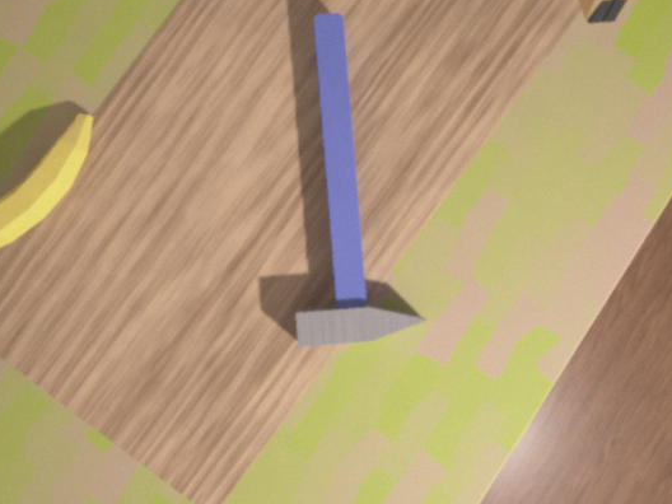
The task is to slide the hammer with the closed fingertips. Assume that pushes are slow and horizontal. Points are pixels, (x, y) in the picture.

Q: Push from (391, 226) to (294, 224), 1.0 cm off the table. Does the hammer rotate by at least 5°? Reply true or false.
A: true
